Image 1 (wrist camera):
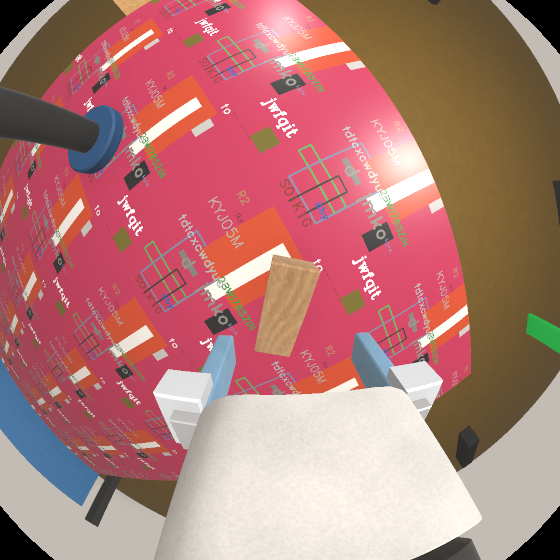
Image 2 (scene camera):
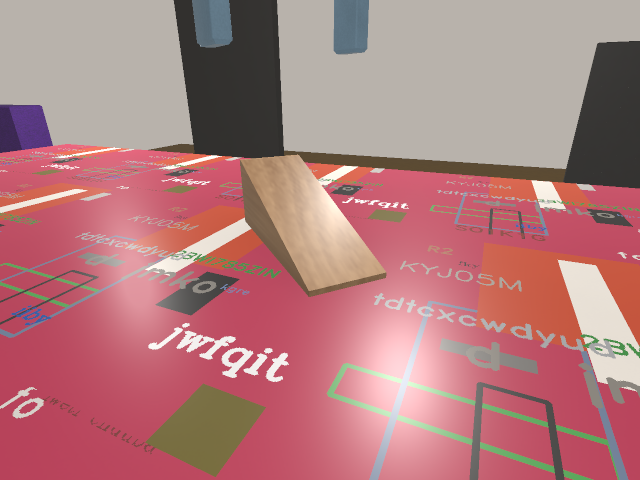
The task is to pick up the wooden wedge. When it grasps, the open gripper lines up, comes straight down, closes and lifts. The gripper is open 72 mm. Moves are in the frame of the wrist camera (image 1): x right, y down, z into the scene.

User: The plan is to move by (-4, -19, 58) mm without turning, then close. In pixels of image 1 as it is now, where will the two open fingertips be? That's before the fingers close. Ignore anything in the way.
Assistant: (243, 306) and (327, 305)

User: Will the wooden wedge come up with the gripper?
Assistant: No.
